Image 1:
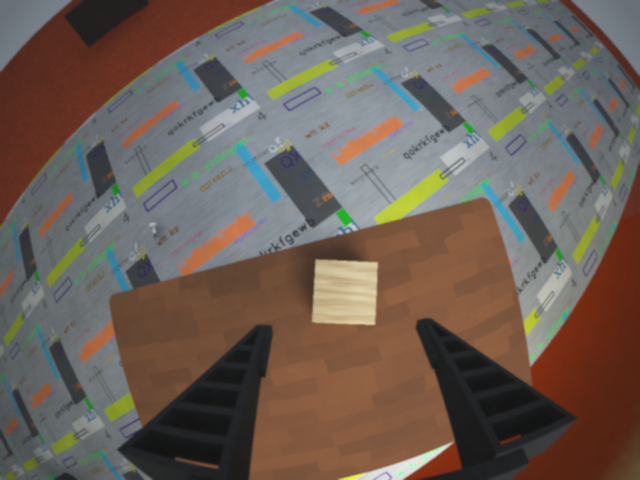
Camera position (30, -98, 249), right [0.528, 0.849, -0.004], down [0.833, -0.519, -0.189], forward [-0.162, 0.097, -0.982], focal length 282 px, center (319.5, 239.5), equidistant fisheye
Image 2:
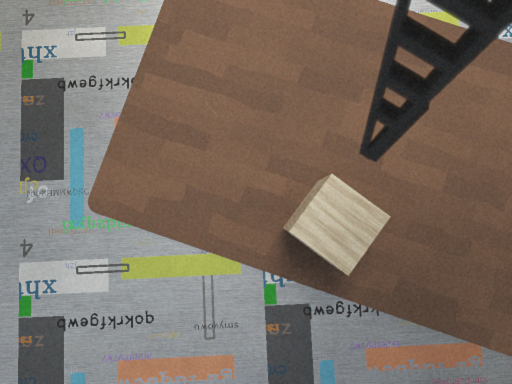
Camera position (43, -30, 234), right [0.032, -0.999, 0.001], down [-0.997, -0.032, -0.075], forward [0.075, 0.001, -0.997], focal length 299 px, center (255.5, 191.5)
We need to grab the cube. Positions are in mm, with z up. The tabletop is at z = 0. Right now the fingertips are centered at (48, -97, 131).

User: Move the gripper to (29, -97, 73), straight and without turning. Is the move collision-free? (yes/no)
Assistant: yes
